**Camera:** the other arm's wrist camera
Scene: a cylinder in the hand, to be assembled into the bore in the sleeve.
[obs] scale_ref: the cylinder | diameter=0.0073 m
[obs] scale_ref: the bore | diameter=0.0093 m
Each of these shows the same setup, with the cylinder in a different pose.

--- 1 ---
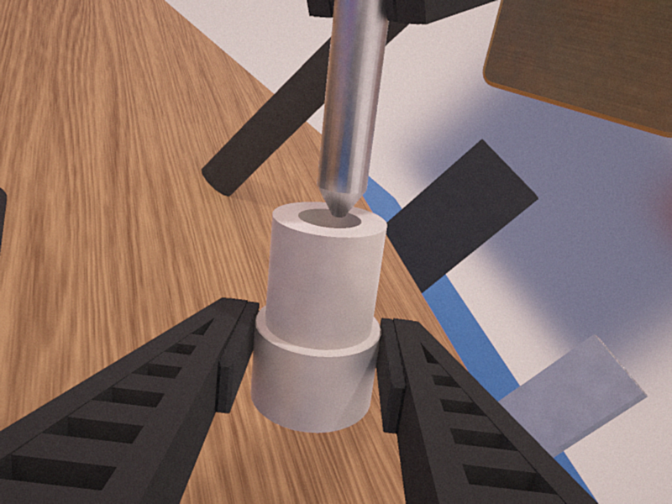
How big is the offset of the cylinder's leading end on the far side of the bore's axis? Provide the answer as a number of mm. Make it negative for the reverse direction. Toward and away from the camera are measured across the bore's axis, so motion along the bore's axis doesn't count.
1.2
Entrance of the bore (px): (329, 218)
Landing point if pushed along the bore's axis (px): (338, 216)

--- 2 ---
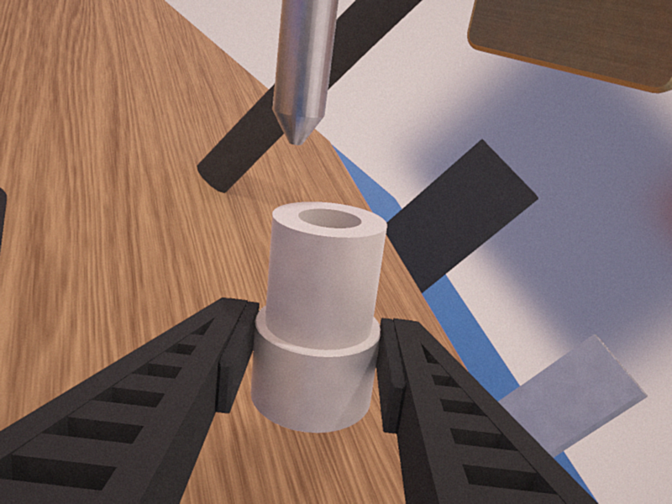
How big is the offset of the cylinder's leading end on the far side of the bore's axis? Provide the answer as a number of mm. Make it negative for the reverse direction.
2.0
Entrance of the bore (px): (329, 218)
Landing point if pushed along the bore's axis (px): (290, 210)

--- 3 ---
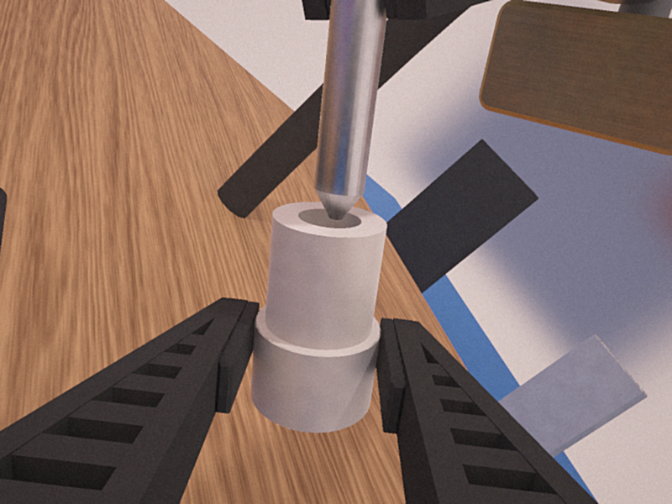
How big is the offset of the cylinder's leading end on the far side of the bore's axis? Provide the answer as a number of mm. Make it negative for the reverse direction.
-0.2
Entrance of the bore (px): (329, 218)
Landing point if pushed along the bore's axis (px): (335, 219)

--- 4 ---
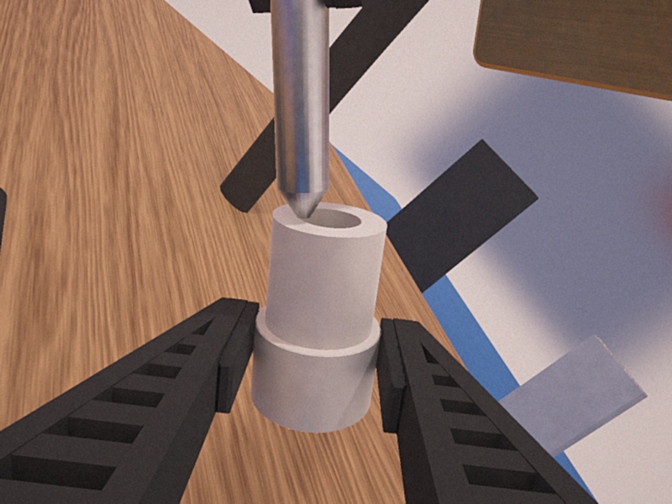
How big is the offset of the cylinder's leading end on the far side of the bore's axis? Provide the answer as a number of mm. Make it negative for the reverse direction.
-2.1
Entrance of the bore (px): (329, 218)
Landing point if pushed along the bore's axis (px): (303, 219)

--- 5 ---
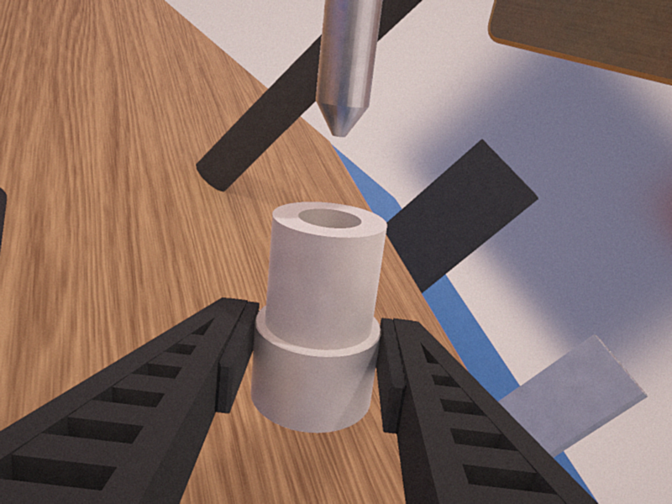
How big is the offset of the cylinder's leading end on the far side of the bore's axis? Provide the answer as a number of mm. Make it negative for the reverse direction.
0.0
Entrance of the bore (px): (329, 218)
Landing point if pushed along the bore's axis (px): (329, 218)

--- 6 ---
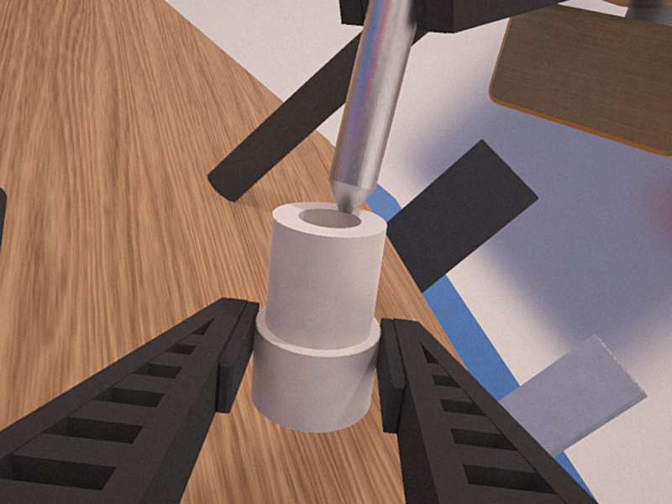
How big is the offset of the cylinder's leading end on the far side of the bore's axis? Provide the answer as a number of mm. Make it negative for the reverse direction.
2.7
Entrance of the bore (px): (329, 218)
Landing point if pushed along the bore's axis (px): (344, 214)

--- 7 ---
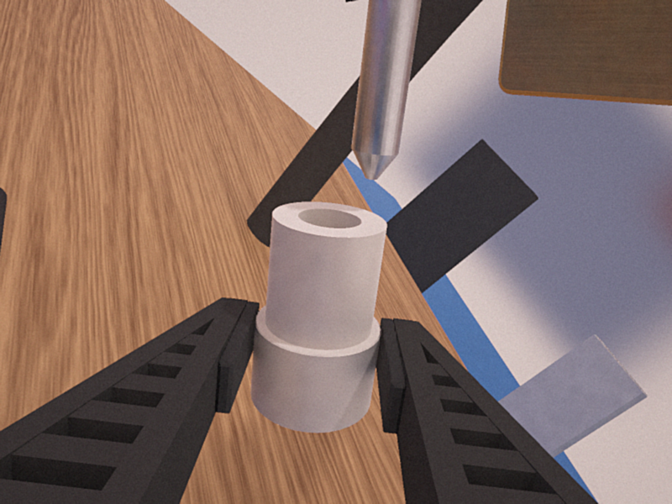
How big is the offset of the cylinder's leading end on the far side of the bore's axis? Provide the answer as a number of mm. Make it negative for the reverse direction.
7.9
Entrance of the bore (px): (329, 218)
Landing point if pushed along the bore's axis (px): (367, 208)
